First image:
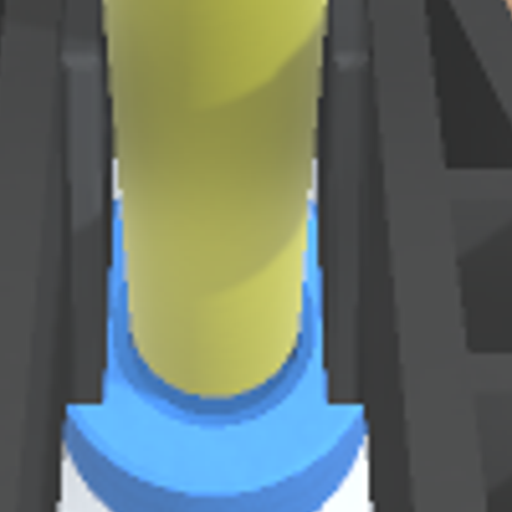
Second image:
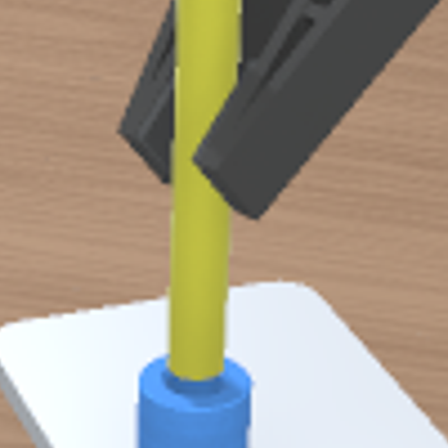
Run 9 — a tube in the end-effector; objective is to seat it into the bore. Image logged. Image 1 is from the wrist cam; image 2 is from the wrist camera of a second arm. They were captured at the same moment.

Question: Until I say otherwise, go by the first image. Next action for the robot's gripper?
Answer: It's lined up and straight, so push it straight in.
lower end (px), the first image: [215, 313]
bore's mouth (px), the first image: [213, 326]
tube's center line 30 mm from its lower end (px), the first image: [215, 94]
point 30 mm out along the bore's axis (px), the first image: [213, 113]
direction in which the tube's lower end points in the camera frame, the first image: [0.00, 0.40, 0.91]
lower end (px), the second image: [195, 365]
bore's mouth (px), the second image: [195, 378]
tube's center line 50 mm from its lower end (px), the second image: [209, 14]
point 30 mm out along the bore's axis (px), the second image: [203, 177]
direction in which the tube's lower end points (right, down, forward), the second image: [-0.05, 0.84, 0.54]
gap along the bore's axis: 2.1 mm
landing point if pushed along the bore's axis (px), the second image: [195, 378]
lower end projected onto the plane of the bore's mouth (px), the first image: [215, 325]
